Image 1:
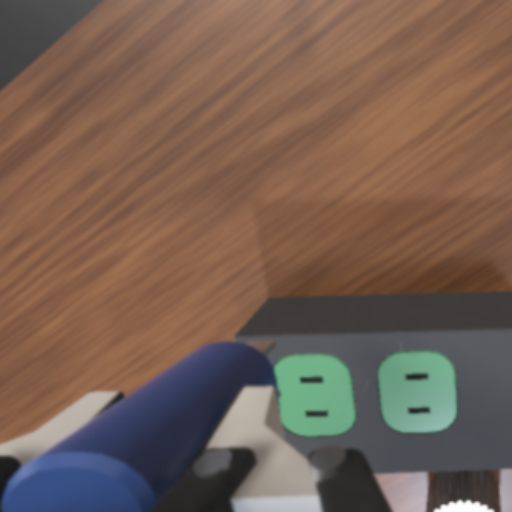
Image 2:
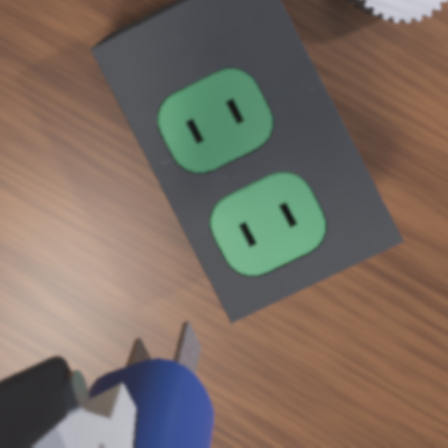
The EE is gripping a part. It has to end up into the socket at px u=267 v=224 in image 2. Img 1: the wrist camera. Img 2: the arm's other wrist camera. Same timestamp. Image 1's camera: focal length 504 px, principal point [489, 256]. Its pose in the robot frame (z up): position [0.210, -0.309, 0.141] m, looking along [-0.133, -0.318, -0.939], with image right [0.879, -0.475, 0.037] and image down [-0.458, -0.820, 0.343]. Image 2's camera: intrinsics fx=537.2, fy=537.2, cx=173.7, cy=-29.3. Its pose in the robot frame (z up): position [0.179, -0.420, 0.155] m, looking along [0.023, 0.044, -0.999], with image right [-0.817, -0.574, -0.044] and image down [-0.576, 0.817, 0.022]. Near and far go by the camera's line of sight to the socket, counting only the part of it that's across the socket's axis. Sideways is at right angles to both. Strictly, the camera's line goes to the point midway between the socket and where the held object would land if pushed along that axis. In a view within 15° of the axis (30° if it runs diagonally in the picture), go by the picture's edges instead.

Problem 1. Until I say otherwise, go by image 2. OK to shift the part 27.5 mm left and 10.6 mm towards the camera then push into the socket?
No. That move goes the wrong way. Swing the part's tail end 9.5 degrees right and 3.2 degrees towards the camera, pivoting on its tip. Shift the part 27.5 mm right and 10.6 mm towards the camera. Then push it straight in.
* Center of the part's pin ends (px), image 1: [265, 368]
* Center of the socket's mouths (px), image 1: [314, 397]
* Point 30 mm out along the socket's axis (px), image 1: [280, 466]
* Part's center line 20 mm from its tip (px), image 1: [226, 407]
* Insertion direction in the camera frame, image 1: [-0.04, -0.34, 0.94]
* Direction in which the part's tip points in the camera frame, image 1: [-0.05, -0.17, 0.98]
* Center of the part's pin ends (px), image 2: [168, 341]
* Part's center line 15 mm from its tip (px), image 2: [152, 397]
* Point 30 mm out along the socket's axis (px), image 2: [285, 290]
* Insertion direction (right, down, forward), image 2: [0.04, -0.02, 1.00]
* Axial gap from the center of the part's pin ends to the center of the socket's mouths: 29.6 mm
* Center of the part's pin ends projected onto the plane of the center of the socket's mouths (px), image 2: [173, 267]
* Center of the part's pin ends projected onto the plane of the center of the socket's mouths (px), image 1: [303, 313]

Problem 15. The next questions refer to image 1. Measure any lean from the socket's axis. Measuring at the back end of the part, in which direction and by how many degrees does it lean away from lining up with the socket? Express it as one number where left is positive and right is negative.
+4.7°
